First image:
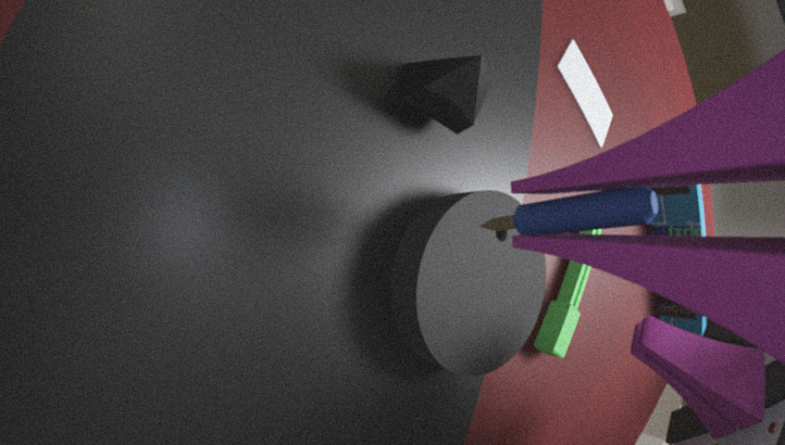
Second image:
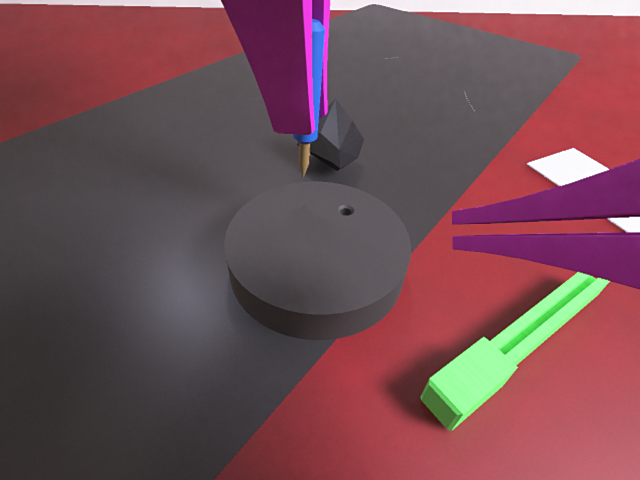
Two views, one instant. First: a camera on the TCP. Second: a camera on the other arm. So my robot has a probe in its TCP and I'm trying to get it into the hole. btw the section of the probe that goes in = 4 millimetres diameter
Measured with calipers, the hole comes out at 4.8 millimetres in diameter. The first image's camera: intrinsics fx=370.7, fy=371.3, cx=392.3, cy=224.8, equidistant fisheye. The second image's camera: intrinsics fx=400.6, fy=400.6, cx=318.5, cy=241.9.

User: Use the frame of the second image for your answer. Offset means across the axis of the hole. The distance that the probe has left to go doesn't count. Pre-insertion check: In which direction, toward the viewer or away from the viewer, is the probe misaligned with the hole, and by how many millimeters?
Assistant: Away from the viewer, 8.9 mm

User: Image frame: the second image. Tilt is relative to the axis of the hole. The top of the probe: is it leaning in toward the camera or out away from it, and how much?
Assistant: Out away from the camera, 5 degrees

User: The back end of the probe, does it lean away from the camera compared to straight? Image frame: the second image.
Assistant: Yes

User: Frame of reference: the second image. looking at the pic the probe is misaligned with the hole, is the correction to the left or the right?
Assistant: to the right
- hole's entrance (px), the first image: (501, 233)
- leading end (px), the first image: (480, 226)
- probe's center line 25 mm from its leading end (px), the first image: (546, 217)
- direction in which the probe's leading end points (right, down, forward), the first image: [-0.53, 0.09, 0.84]
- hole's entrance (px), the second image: (346, 210)
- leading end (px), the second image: (302, 176)
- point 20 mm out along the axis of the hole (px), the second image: (350, 168)
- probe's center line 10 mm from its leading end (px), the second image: (304, 154)
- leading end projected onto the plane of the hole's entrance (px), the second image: (302, 193)
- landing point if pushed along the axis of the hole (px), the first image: (462, 226)

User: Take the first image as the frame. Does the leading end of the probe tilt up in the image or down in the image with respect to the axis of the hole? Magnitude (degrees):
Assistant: 5° down

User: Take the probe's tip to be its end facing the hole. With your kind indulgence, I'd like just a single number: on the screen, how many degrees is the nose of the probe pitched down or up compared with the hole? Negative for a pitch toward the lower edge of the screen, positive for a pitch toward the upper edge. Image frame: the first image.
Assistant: -5°
